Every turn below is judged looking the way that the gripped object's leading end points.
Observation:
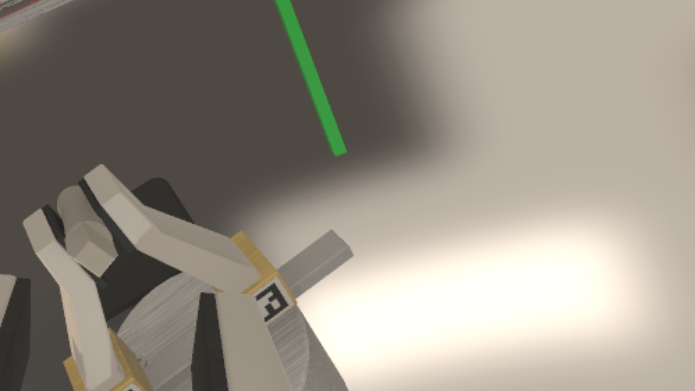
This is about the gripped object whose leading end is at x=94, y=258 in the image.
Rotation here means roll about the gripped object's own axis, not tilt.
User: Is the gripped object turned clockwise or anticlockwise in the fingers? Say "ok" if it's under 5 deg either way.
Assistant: clockwise

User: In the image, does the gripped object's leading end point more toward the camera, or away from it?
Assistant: toward

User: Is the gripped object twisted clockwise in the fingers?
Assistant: yes
